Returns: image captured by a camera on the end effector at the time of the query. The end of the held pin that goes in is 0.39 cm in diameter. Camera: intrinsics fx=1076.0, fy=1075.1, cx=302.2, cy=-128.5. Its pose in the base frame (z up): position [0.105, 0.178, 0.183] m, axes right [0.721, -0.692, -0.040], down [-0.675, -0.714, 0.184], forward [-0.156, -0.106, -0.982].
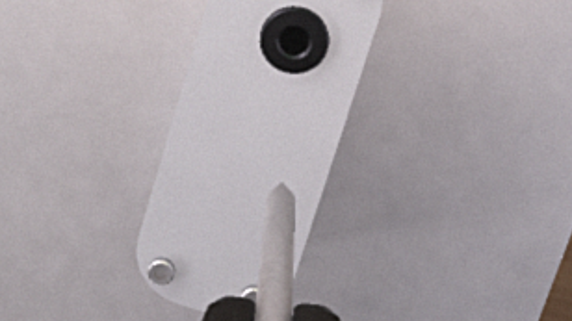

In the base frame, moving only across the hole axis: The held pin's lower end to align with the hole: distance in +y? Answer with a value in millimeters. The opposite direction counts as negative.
+6.4

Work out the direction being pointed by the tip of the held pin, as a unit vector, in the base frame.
[-0.08, -0.04, -1.00]

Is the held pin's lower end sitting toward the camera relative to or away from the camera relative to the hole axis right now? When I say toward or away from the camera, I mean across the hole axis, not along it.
Away

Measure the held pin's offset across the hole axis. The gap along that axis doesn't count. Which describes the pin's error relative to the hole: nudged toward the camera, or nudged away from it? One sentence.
It's nudged away from the camera.

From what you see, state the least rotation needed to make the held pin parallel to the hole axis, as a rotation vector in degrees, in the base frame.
[2, -5, 0]

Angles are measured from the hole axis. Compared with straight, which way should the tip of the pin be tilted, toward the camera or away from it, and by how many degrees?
Toward the camera, 5°

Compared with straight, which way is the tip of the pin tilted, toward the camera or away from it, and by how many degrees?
Away from the camera, 5°

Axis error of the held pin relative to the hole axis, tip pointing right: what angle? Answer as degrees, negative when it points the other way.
-1

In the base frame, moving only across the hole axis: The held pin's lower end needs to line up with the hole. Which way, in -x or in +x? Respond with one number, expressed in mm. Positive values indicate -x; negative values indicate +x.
-6.3

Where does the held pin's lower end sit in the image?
[281, 184]

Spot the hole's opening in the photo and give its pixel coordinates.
[294, 41]

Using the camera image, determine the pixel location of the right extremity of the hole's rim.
[309, 44]

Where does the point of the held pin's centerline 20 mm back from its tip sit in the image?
[277, 250]

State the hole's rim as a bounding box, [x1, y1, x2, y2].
[278, 27, 309, 56]

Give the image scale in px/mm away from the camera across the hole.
5.8

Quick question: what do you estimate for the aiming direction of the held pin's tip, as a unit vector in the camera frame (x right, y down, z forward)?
[0.01, -0.10, 0.99]

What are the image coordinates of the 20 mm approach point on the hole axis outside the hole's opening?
[287, 88]

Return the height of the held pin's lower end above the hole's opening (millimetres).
32.0

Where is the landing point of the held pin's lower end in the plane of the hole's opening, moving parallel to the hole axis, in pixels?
[293, 93]

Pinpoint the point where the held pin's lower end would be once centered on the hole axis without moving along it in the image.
[282, 122]

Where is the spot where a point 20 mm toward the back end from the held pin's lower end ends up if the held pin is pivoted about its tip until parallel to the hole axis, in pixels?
[271, 263]
